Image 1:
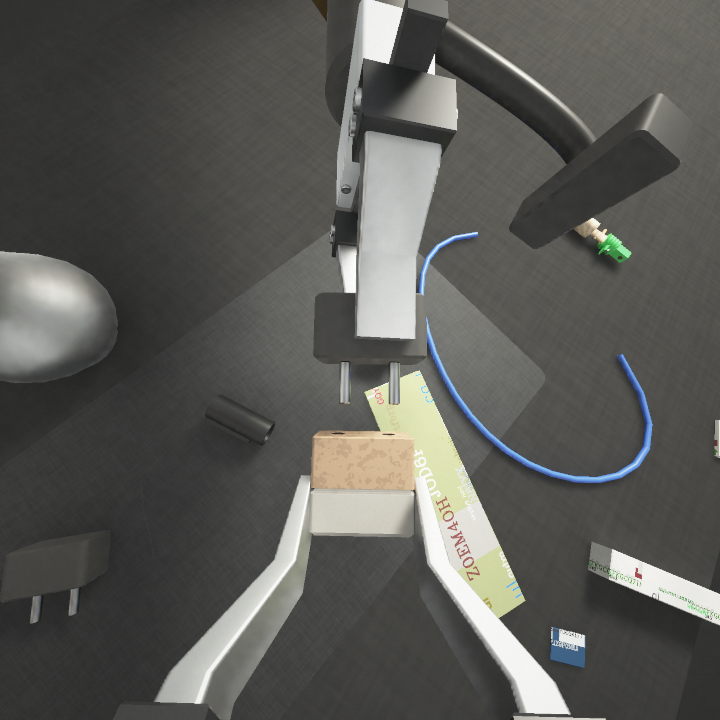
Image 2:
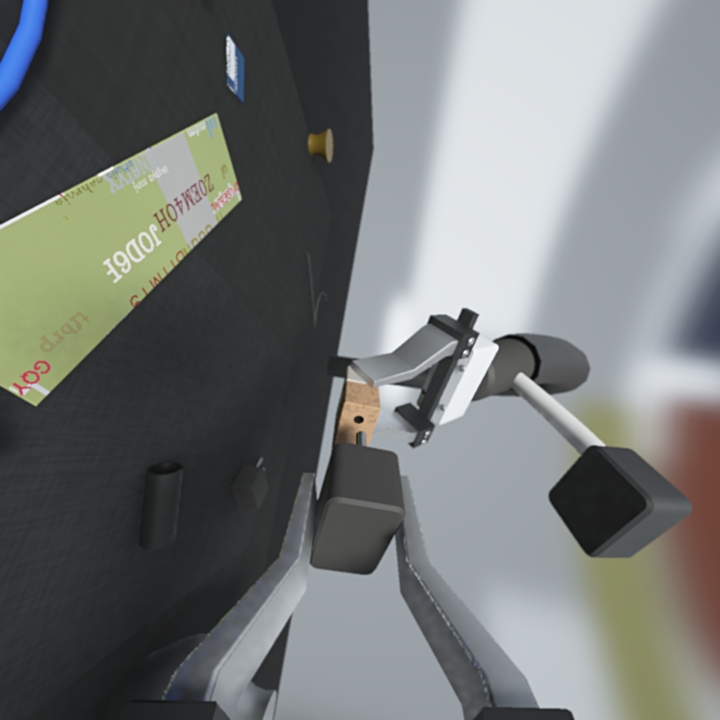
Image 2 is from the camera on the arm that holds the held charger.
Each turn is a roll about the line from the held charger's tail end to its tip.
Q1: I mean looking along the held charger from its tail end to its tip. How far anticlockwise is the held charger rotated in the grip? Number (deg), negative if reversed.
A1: -13
